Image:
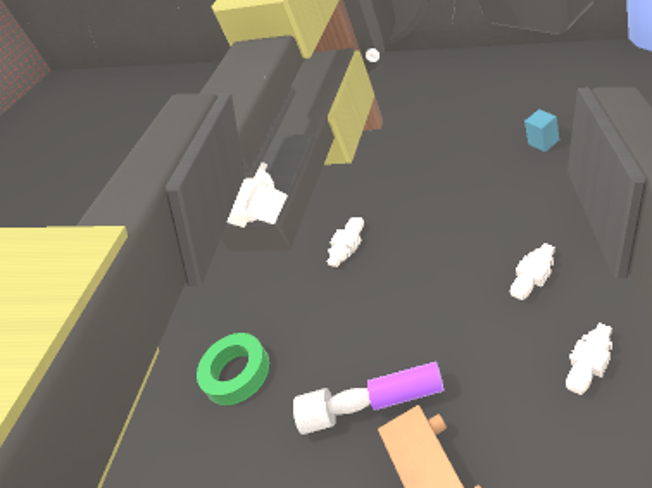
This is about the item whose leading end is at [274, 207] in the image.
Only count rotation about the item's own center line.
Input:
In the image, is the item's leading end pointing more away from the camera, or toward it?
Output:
toward

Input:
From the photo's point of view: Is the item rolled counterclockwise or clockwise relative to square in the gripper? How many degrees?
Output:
31 degrees counterclockwise
